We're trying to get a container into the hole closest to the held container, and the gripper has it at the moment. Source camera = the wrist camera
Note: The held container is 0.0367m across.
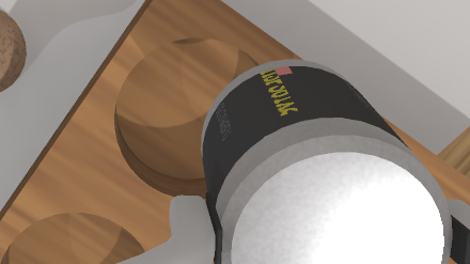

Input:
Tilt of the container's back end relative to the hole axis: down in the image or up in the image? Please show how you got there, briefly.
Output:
Leading end at (285, 140)
50 mm back along its center line: (334, 245)
If it were straight, that would be at (344, 211)
The difference has a component of 35.2 px down in the image
At about 6.12 px/mm, that's 35.2 / 6.12 = 5.8 mm
Its back end leans asin(5.8 / 50) = 7° that way, so its leading end points up in the image
Final answer: Down
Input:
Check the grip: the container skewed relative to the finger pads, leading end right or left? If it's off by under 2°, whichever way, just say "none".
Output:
none
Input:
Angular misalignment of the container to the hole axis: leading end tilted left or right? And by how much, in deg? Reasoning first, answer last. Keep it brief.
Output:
Leading end at (285, 140)
50 mm back along its center line: (334, 245)
If it were straight, that would be at (344, 211)
The difference has a component of 8.2 px left
At about 6.39 px/mm, that's 8.2 / 6.39 = 1.3 mm
Its back end leans asin(1.3 / 50) = 1° that way, so its leading end points right
Final answer: Right, 1°
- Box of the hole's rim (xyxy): [114, 37, 279, 199]
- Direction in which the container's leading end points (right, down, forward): [0.01, -0.33, 0.94]
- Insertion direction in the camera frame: [-0.02, -0.22, 0.98]
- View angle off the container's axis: 21°
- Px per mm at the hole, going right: 4.0
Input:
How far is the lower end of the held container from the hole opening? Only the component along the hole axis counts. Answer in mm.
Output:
Can't tell exactly from nearly end-on: about 11 to 32 mm. A side view would help.
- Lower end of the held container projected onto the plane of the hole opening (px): (266, 117)
